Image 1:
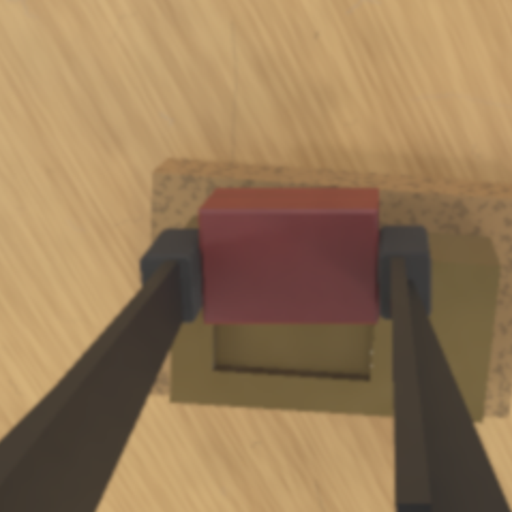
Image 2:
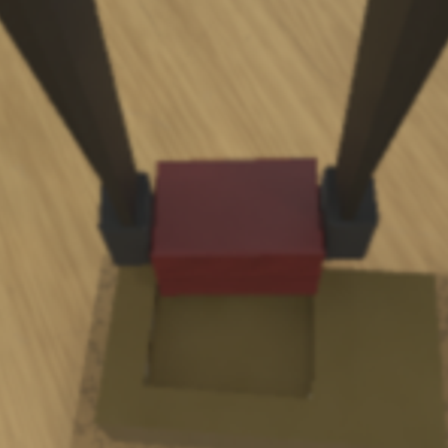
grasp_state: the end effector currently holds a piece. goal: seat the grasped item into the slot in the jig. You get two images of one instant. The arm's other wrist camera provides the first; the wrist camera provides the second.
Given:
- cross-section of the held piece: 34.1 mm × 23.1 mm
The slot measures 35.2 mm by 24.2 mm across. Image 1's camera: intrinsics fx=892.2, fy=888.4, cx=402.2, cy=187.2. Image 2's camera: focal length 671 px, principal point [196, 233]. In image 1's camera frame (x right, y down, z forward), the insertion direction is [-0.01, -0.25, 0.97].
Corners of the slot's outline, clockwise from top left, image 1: [215, 269], [377, 280], [370, 381], [212, 371]
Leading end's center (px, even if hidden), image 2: [237, 250]
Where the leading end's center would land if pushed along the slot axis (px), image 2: [237, 251]
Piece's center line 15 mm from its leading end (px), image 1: [292, 260]
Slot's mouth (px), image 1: [294, 326]
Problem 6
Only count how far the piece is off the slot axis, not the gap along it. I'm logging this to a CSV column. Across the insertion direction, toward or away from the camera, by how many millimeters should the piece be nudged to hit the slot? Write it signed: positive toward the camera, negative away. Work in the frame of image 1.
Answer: -19.9
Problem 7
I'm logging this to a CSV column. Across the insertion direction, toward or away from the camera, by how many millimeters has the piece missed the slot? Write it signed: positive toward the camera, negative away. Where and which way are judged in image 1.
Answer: 19.9
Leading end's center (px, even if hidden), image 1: [299, 240]
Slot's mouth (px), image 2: [230, 336]
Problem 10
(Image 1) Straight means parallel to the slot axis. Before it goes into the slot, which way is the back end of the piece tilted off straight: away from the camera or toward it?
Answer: The back end is tilted 2.4° toward the camera.
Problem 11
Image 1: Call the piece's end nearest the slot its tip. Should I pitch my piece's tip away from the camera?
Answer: No.
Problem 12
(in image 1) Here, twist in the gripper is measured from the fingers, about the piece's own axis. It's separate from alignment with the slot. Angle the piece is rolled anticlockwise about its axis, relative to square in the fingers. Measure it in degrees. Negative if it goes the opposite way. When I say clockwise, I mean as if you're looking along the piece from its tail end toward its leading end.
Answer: -0.8
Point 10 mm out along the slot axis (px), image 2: [229, 320]
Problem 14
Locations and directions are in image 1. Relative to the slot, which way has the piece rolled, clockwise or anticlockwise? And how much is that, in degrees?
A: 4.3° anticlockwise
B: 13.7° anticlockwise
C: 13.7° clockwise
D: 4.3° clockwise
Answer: A
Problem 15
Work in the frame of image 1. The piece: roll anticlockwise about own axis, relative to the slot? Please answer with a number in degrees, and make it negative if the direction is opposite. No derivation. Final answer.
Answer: +4.3
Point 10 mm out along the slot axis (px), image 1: [289, 345]
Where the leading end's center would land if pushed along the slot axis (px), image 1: [299, 239]
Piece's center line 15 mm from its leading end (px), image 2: [236, 216]
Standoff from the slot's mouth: 0.7 mm
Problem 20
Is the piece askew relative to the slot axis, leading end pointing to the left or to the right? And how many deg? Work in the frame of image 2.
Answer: Left, 0.2°
